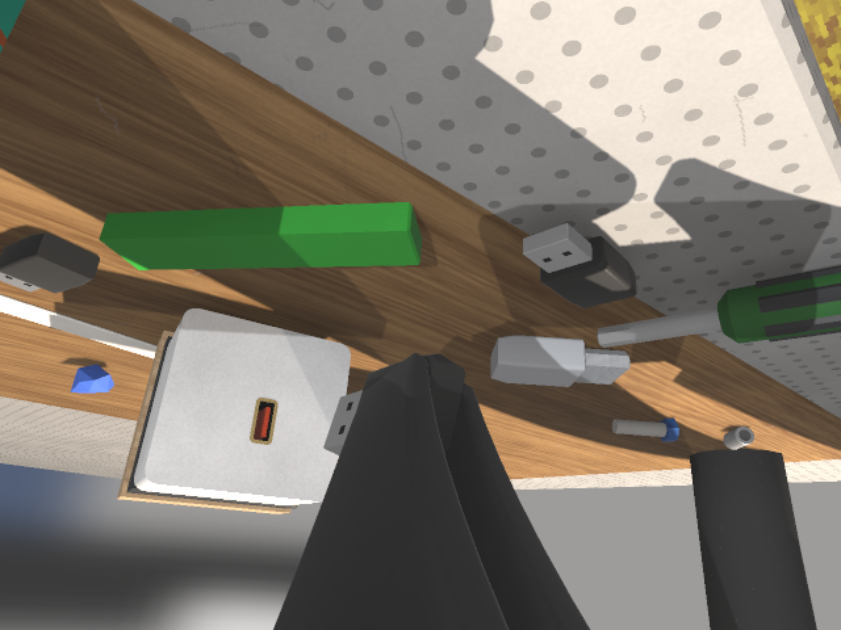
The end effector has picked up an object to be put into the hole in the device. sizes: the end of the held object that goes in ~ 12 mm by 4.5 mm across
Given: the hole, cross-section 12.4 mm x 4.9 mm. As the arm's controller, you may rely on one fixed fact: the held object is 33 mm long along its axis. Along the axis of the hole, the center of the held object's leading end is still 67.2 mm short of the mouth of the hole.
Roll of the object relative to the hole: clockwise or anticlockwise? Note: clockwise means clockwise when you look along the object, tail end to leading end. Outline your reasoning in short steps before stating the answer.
Across its leading end, its midline runs from (331, 452) to (348, 400)
Matched to the hole, that would run from (336, 454) to (343, 398)
So it's rolled about 13° clockwise
Final answer: Clockwise
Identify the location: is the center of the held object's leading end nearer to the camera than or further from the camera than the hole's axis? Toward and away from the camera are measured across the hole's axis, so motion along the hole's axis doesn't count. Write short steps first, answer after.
Leading end at (339, 426), hole at (264, 420)
Gap along the axis ≈ 67.2 mm
Pushed straight in, it lands at (256, 457)
Its miss has a component of 21.4 px nearer to the camera
Scale that way ≈ 3.2 px/mm
Offset = 21.4 / 3.2 = 6.7 mm
Final answer: Nearer
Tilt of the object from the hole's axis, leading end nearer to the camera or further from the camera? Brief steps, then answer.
Leading end at (339, 426)
30 mm back along its center line: (430, 403)
If it were straight, that would be at (407, 400)
The difference has a component of 21.0 px further from the camera
At about 4.9 px/mm, that's 21.0 / 4.9 = 4.3 mm
Its tail end leans asin(4.3 / 30) = 8° that way, so its leading end points nearer to the camera
Final answer: Nearer
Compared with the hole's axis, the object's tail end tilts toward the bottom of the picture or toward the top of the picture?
Down
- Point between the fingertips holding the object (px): (418, 387)
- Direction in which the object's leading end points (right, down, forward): [-0.64, 0.27, 0.72]
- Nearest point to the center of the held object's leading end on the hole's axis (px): (347, 374)
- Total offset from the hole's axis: 11.6 mm
